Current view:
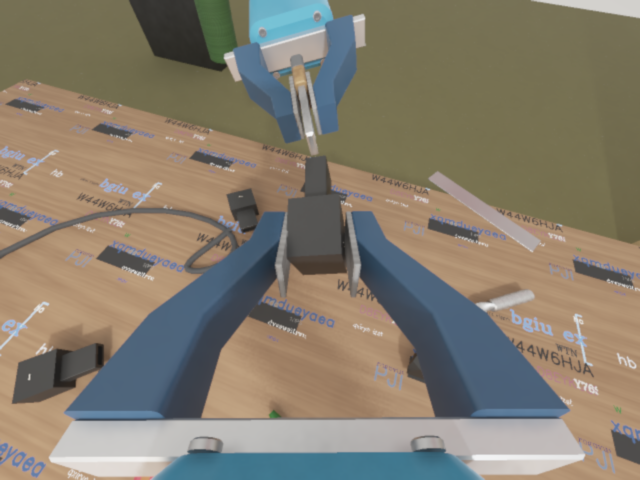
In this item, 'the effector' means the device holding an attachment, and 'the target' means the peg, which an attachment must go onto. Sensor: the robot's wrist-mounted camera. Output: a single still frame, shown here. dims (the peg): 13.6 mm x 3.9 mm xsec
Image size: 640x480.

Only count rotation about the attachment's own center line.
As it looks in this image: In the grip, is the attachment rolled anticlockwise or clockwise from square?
anticlockwise
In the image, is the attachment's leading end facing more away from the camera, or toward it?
away
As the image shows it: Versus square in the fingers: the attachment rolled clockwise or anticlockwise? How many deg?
10 deg anticlockwise
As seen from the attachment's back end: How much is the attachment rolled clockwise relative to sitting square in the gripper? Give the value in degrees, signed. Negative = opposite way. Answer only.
-10
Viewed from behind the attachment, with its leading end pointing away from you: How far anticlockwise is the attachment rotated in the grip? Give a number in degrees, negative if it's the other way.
10
